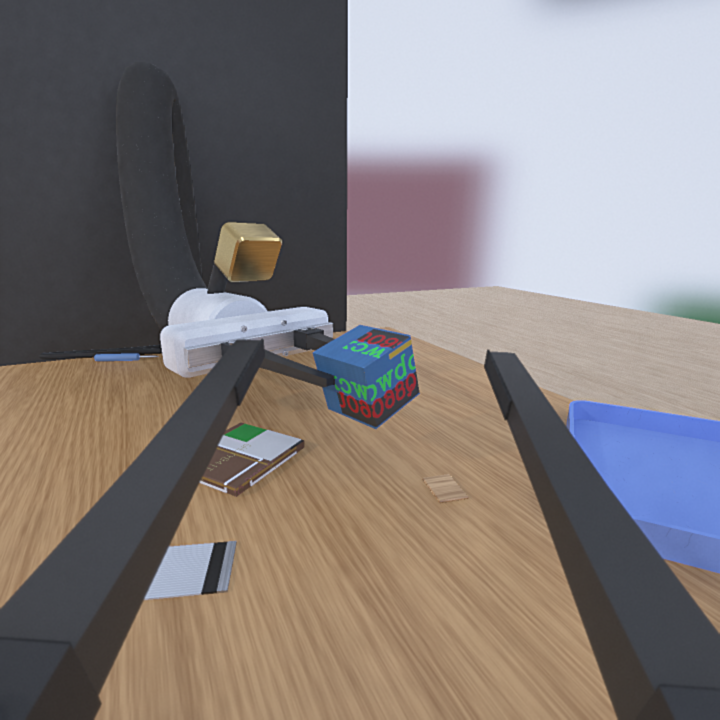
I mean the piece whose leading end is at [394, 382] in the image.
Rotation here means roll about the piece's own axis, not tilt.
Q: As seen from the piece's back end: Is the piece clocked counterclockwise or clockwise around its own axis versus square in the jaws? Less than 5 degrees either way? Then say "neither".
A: clockwise
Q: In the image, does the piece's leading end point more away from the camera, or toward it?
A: toward
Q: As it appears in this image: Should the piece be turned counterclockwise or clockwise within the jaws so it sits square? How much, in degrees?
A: clockwise, 15.9 degrees
